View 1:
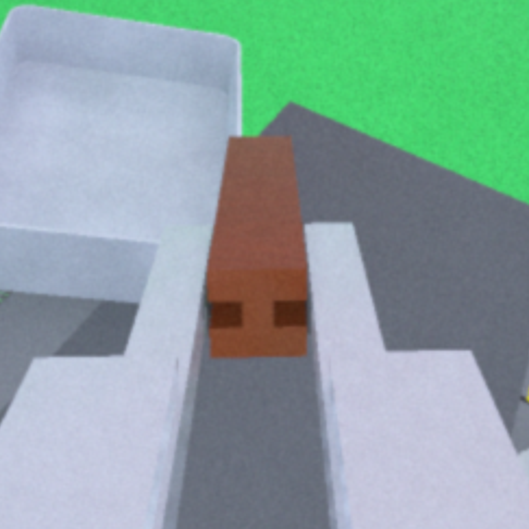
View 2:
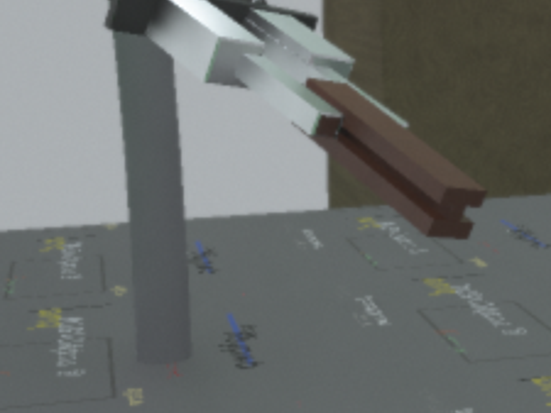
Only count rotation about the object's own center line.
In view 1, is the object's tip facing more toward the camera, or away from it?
Away

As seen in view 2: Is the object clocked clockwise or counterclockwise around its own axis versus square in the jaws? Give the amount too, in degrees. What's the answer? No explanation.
0°
